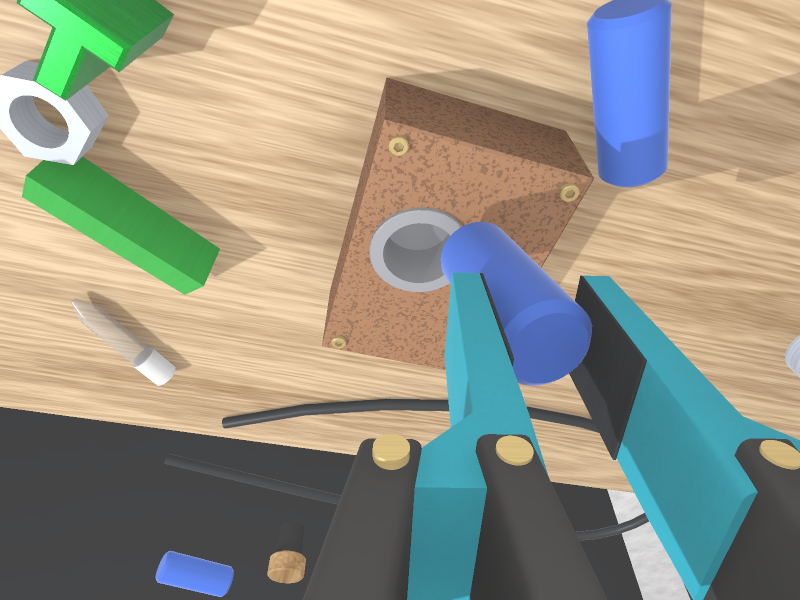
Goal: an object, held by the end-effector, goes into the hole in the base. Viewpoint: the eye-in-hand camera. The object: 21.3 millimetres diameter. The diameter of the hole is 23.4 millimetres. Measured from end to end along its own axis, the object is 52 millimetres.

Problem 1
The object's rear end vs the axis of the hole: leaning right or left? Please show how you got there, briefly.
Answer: Tip at (474, 253)
50 mm back along its center line: (544, 343)
If it were straight, that would be at (499, 386)
The difference has a component of 47.5 px right
At about 4.68 px/mm, that's 47.5 / 4.68 = 10.1 mm
Its rear end leans asin(10.1 / 50) = 12° that way, so its tip points left
Final answer: Right
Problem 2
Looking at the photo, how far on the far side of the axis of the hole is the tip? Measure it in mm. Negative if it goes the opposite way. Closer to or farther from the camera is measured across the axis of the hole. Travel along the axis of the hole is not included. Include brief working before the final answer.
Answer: Tip at (474, 253), hole at (419, 254)
Gap along the axis ≈ 9.1 mm
Pushed straight in, it lands at (470, 236)
Its miss has a component of 11.2 px to the near side
Scale that way ≈ 2.61 px/mm
Offset = 11.2 / 2.61 = 4.3 mm
Final answer: -4.3
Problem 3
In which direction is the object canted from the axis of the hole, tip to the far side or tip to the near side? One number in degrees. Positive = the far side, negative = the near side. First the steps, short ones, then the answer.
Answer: Tip at (474, 253)
50 mm back along its center line: (544, 343)
If it were straight, that would be at (499, 386)
The difference has a component of 30.7 px to the near side
At about 3.04 px/mm, that's 30.7 / 3.04 = 10.1 mm
Its rear end leans asin(10.1 / 50) = 12° that way, so its tip points to the far side
Final answer: 12
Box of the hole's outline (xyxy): [383, 223, 456, 282]
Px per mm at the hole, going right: 3.2
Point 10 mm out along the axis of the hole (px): (420, 274)
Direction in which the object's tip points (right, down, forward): [-0.17, -0.46, 0.87]
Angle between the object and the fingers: 9°
